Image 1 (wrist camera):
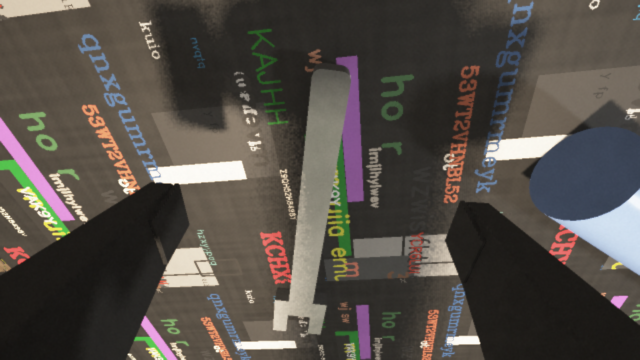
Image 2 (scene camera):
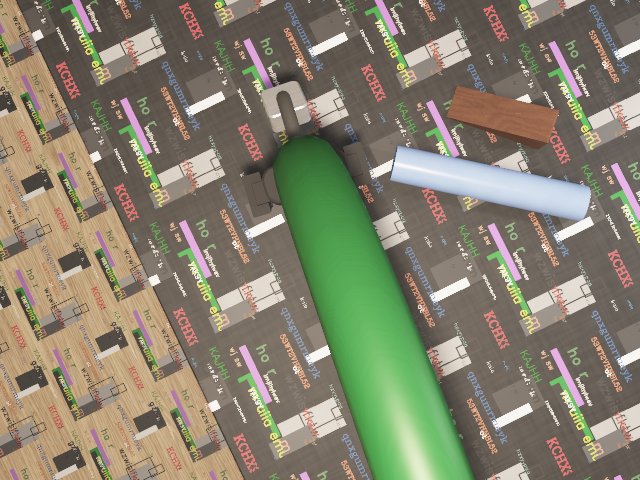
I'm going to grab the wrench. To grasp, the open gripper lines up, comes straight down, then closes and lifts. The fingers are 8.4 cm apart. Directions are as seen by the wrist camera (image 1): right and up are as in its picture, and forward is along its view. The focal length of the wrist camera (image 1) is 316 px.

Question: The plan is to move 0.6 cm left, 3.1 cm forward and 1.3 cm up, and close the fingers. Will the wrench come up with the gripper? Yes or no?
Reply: No

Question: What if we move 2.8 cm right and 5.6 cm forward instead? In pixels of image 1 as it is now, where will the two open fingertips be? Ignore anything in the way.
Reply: (290, 195) and (461, 206)

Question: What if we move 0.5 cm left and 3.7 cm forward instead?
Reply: (210, 197) and (404, 210)

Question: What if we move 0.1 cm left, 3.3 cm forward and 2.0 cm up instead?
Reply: (217, 151) and (416, 163)
